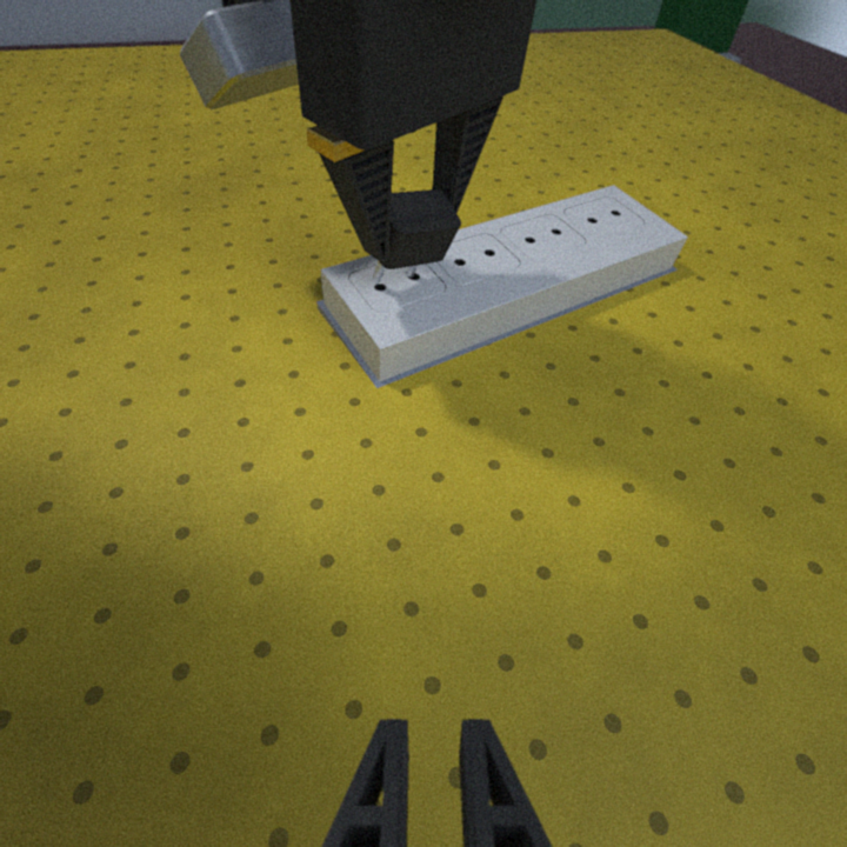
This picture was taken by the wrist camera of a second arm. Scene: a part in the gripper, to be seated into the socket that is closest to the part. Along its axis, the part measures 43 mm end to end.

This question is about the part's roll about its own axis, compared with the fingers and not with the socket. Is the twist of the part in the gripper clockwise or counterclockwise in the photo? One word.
clockwise
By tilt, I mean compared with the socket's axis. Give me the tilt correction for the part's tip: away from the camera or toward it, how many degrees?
Toward the camera, 8°
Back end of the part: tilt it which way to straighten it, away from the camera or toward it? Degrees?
Away from the camera, 8°
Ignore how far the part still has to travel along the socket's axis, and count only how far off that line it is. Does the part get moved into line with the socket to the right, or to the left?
right
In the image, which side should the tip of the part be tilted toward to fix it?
Right
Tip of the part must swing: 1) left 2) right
2
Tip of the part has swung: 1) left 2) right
1
